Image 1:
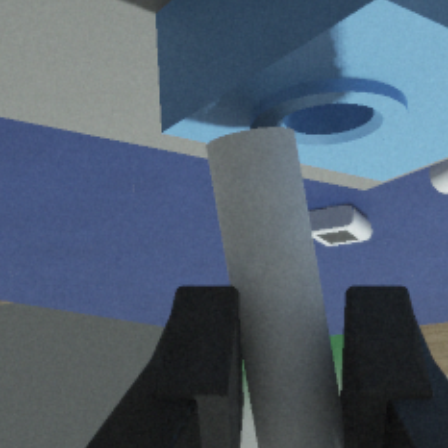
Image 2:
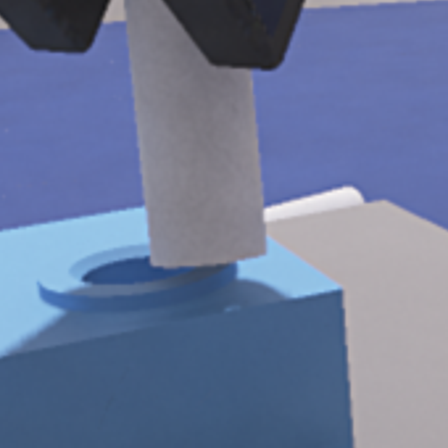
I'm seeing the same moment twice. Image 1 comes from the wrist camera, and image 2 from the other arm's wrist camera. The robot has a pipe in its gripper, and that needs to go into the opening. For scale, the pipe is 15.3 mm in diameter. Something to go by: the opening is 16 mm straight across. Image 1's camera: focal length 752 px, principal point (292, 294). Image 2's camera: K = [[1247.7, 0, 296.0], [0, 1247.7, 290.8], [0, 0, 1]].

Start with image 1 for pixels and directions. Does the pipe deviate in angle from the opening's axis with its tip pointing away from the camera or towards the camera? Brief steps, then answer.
If it were straight, the pipe would be seen about 69° from end-on
It's seen about 78° from end-on
Its back end leans 78 - 69 = 9° away from the camera, so its tip points towards the camera
Answer: towards
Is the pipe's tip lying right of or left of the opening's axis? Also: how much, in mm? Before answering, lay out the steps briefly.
Tip at (250, 139), opening at (329, 125)
Gap along the axis ≈ 2.6 mm
Pushed straight in, it lands at (249, 125)
Its miss has a component of 79.6 px left
Scale that way ≈ 5.78 px/mm
Offset = 79.6 / 5.78 = 13.8 mm
Answer: 13.8 mm left
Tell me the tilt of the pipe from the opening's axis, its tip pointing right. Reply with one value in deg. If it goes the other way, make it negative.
-5
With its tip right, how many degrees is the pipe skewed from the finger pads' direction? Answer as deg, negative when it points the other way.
-10
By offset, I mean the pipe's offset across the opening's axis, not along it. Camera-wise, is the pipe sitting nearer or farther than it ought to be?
nearer
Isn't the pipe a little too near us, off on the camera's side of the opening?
Yes
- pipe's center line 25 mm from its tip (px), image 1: (275, 283)
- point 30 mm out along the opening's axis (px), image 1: (344, 294)
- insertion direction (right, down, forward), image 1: [-0.08, -0.98, 0.16]
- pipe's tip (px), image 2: (209, 258)
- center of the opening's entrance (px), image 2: (137, 263)
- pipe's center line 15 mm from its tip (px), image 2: (198, 143)
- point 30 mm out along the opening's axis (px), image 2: (109, 44)
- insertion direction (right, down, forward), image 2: [0.08, 0.94, 0.32]
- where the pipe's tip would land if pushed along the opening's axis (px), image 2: (211, 277)
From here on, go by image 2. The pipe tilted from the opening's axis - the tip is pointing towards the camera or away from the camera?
towards
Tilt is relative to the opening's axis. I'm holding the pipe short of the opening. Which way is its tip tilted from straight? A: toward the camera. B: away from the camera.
A
